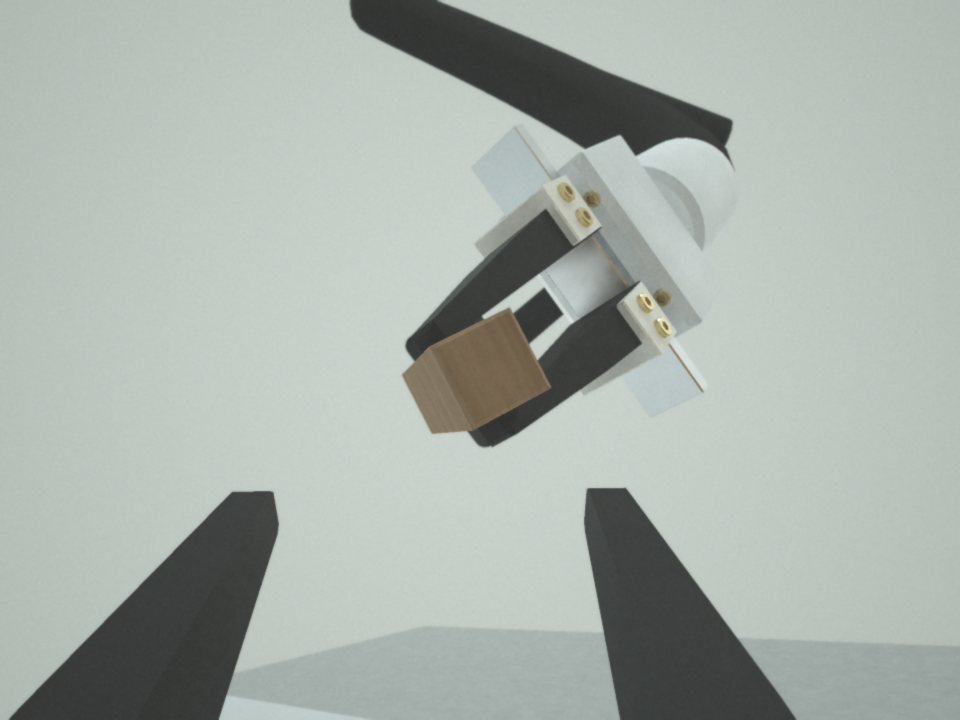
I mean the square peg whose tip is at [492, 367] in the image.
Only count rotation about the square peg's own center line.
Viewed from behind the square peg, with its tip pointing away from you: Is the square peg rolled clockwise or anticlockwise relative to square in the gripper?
Anticlockwise
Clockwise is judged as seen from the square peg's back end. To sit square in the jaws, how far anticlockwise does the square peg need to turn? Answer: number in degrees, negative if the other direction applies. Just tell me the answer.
-10
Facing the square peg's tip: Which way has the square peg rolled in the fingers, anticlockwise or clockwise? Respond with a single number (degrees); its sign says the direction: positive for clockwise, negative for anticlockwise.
10
